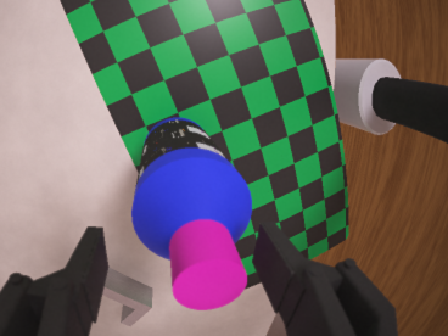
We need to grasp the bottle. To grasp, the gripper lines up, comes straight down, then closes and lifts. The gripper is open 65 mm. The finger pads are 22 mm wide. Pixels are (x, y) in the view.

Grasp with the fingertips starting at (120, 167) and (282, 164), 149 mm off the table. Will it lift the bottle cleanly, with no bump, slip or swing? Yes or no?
No
